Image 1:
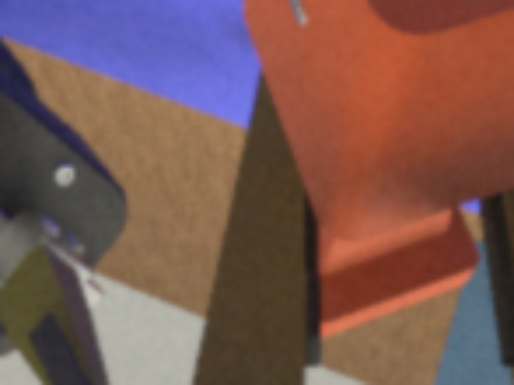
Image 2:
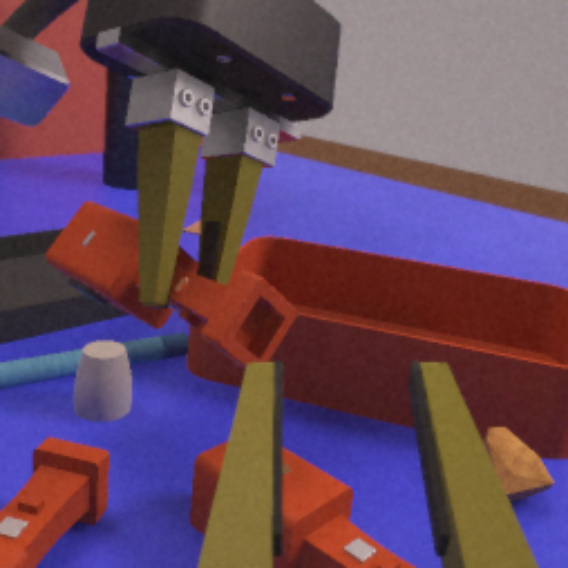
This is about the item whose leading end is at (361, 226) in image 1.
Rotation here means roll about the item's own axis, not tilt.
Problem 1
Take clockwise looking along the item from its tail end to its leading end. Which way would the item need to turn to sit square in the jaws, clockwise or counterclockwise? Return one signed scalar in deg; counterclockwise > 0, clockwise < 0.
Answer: -20
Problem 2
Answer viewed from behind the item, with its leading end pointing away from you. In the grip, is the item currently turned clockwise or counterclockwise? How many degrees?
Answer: counterclockwise, 20 deg
